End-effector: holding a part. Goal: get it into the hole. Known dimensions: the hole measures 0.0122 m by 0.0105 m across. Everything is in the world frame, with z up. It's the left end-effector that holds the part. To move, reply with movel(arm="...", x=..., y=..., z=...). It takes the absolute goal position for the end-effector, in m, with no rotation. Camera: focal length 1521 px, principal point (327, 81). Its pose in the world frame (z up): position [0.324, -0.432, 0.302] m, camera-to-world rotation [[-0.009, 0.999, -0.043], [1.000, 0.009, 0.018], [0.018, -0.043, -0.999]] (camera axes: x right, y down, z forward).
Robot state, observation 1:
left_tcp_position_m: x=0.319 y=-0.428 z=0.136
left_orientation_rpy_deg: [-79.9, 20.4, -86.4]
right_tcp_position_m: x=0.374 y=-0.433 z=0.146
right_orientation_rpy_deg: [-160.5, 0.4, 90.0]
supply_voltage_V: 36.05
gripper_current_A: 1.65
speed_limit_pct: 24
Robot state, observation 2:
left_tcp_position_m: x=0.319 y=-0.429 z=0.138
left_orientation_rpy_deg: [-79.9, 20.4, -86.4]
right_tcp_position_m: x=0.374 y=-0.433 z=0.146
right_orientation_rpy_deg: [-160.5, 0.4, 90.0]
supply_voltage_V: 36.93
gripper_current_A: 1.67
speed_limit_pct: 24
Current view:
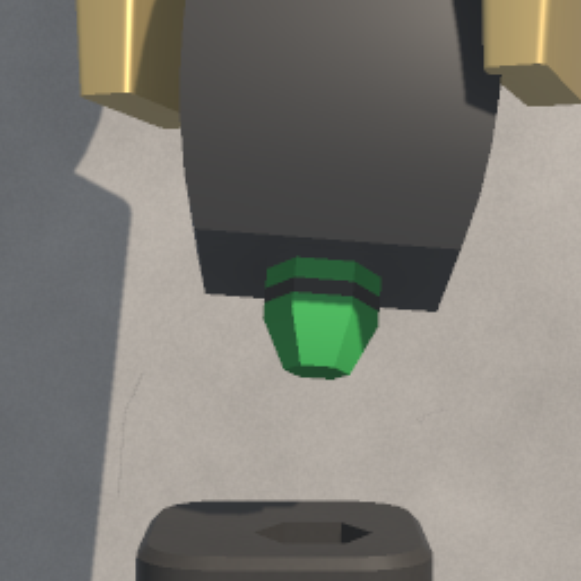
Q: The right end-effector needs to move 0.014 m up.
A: movel(arm="right", x=0.374, y=-0.433, z=0.160)
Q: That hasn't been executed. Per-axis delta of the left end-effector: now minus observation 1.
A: x=0.000 y=-0.001 z=0.002
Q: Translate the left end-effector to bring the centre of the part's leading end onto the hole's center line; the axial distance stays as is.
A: movel(arm="left", x=0.319, y=-0.429, z=0.136)
